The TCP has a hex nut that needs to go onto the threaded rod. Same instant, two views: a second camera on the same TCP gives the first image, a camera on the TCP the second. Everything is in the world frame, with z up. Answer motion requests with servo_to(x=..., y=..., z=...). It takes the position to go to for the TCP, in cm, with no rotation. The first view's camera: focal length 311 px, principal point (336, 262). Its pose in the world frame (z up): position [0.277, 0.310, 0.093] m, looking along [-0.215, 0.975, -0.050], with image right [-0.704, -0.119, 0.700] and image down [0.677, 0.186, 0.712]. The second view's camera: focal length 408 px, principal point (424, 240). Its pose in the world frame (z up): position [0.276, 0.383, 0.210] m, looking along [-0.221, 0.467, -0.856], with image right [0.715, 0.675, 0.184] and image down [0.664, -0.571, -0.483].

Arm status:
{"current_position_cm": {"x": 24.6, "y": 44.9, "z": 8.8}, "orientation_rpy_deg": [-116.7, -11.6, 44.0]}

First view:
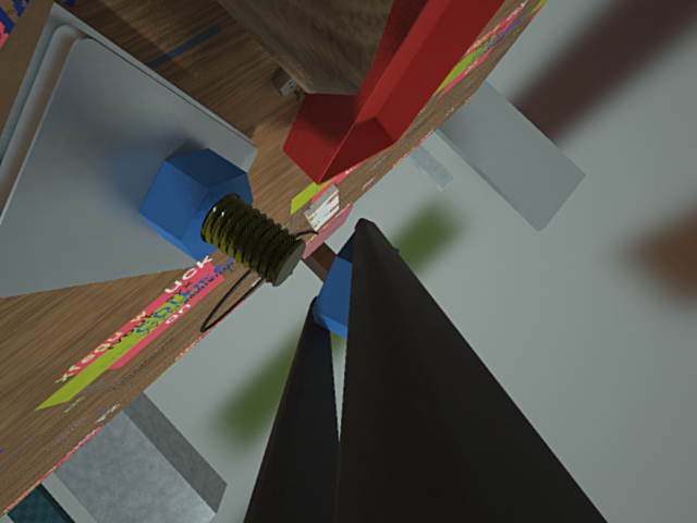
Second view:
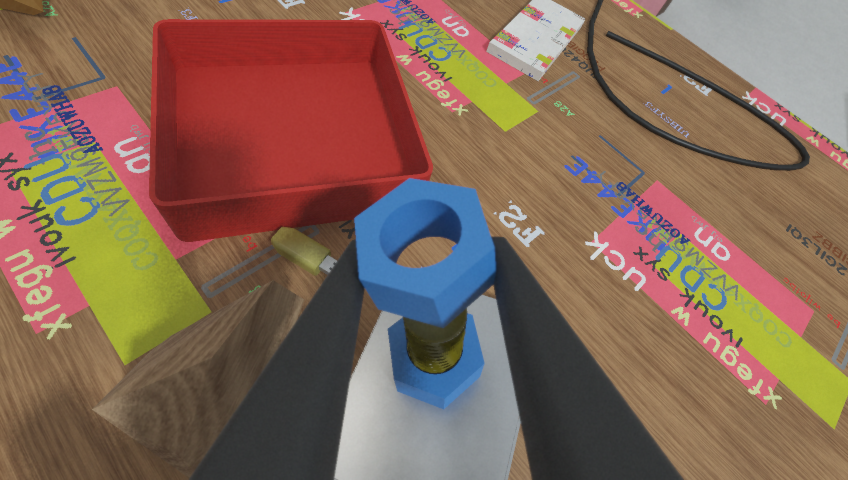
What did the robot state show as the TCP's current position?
{"x": 24.6, "y": 44.9, "z": 8.8}

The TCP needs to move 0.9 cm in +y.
servo_to(x=24.6, y=45.8, z=8.8)
